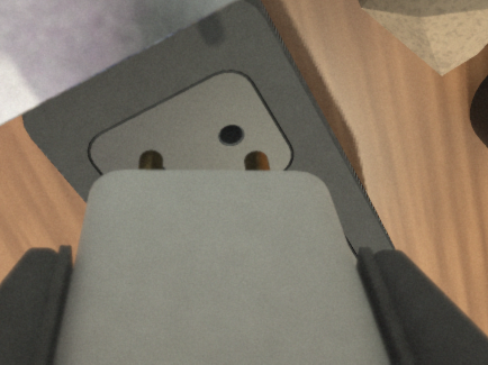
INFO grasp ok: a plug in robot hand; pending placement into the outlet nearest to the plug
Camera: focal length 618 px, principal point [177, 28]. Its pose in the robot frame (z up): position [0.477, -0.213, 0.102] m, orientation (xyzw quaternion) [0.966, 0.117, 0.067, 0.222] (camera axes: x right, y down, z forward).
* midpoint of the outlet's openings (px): [192, 154]
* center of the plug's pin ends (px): [203, 158]
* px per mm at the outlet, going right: 4.6
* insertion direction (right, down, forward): [-0.08, -0.44, 0.89]
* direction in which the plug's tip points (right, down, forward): [0.00, -0.39, 0.92]
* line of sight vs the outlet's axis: 38°
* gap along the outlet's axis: 16.9 mm
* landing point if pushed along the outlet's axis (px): [194, 107]

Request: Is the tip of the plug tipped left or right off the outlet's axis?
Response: right

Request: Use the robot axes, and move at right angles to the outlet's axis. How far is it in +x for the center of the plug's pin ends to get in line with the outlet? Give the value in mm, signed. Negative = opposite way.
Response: 2.9

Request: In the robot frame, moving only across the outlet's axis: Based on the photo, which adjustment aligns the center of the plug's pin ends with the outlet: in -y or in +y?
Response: -y

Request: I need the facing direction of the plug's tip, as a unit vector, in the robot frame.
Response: [0.09, -0.04, -1.00]

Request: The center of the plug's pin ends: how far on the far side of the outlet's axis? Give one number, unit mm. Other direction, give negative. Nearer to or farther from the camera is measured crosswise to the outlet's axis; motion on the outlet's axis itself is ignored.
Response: -12.1

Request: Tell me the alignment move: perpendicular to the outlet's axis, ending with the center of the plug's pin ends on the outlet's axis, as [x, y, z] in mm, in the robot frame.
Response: [2.9, -11.9, 0.0]

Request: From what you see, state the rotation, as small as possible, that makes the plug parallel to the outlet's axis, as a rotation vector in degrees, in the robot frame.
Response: [2, 5, 0]

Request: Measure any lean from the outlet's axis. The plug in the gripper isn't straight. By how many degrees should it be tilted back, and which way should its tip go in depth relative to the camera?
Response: 4°, tip toward the camera

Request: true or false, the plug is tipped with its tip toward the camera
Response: false

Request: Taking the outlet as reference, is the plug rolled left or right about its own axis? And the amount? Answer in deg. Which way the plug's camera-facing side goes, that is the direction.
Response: right, 30°
